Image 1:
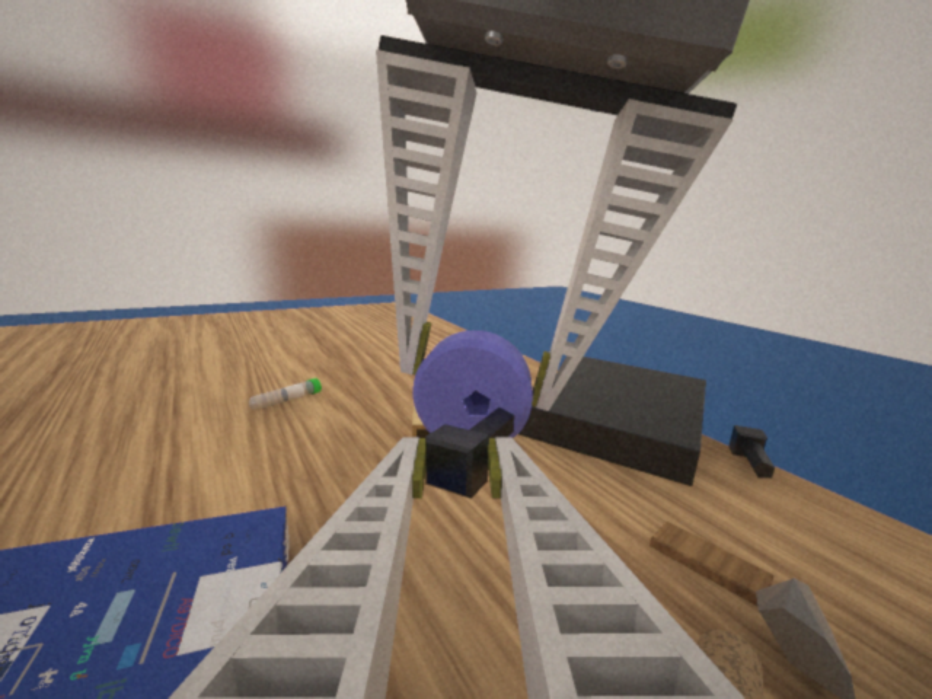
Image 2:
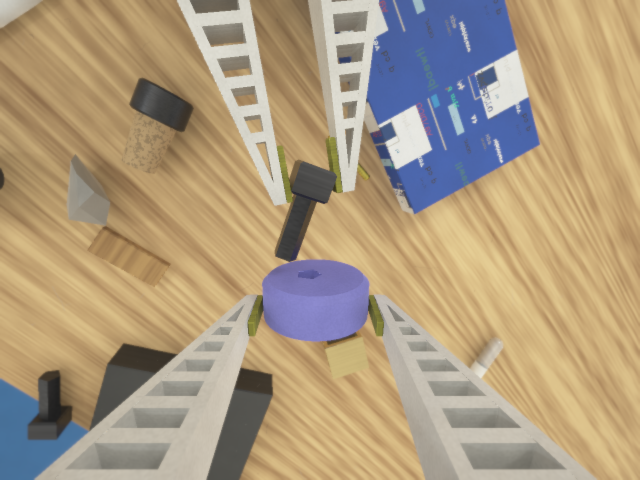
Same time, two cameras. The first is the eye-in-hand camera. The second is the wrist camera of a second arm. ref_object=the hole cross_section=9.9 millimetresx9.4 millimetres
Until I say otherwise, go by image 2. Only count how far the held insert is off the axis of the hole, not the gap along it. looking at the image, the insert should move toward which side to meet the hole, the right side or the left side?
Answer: the right side

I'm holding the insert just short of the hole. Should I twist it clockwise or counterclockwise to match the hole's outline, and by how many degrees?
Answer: Clockwise, 12 degrees.

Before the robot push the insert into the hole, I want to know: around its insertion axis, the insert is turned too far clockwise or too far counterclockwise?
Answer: Too far counterclockwise

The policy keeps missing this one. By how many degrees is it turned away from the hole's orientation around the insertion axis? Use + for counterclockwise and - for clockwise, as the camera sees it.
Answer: 12°

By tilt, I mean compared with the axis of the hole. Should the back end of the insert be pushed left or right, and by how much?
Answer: Left, 20°
